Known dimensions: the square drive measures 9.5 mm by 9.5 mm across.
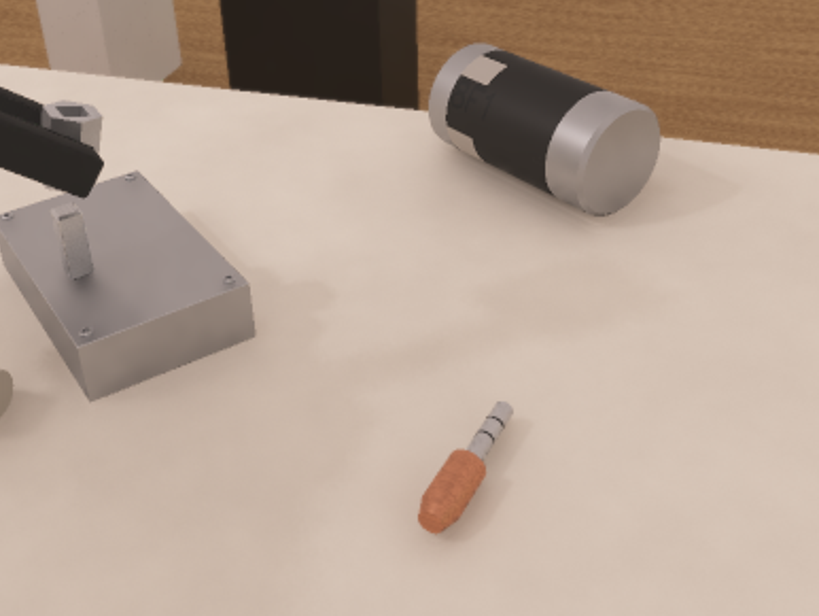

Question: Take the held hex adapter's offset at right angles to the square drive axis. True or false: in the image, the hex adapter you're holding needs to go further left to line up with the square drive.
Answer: True
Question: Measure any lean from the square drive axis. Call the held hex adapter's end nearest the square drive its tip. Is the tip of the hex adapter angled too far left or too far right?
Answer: Too far left
